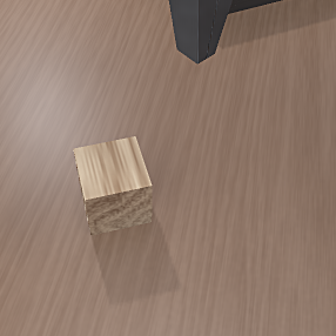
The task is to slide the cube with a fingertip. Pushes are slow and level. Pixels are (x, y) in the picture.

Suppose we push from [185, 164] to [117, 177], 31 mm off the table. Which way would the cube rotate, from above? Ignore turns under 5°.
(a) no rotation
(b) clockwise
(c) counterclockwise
b
